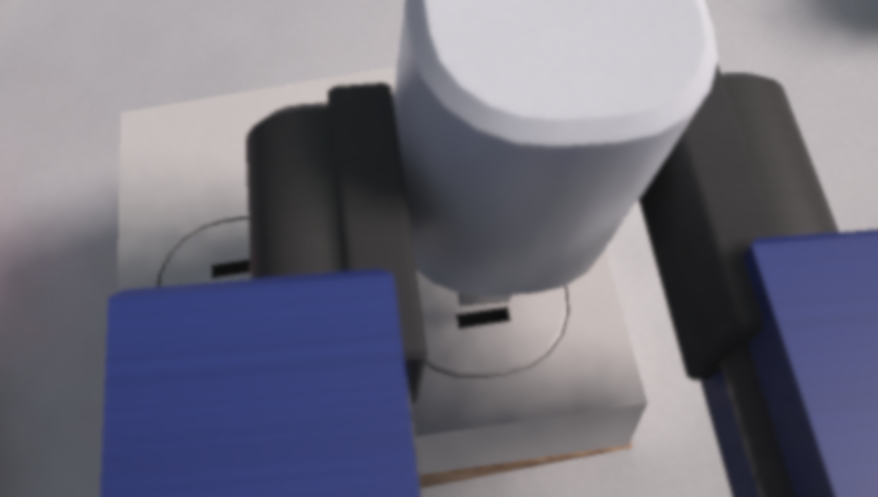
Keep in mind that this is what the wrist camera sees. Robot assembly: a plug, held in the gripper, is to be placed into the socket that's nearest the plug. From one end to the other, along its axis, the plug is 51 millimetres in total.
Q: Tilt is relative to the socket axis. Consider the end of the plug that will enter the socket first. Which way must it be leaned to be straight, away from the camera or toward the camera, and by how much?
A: Toward the camera, 2°

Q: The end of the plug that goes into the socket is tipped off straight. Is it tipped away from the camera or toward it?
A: away

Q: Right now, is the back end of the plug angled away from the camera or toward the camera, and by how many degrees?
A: Toward the camera, 2 degrees

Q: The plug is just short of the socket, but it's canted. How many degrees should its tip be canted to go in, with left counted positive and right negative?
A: -9°

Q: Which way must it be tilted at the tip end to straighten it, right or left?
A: right
